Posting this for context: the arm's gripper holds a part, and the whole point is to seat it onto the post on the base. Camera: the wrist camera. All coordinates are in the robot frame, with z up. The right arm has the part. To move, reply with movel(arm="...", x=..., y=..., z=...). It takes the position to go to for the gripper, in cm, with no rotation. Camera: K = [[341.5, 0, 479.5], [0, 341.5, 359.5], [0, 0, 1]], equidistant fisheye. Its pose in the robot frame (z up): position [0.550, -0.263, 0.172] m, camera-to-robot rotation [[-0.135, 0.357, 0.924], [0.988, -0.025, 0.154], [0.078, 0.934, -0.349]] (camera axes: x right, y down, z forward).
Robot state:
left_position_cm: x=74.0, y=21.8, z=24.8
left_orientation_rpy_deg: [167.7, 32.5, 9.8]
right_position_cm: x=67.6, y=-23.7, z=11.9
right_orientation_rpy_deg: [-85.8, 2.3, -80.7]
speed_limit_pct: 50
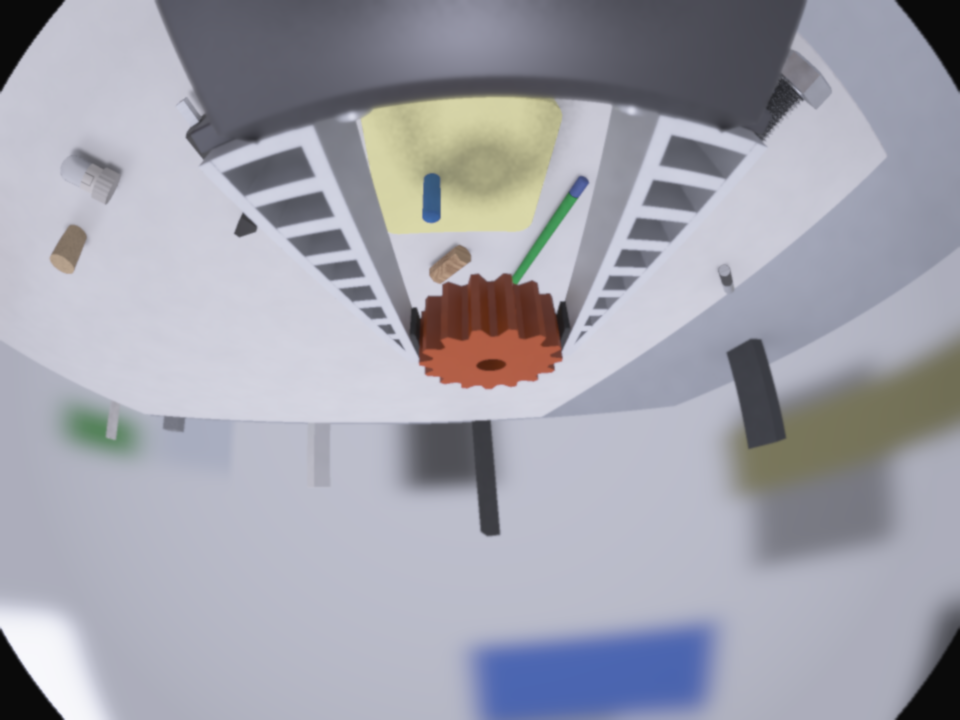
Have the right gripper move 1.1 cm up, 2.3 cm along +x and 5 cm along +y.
movel(arm="right", x=69.9, y=-18.7, z=13.0)

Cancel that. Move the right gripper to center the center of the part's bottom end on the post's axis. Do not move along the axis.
movel(arm="right", x=68.9, y=-25.9, z=11.9)
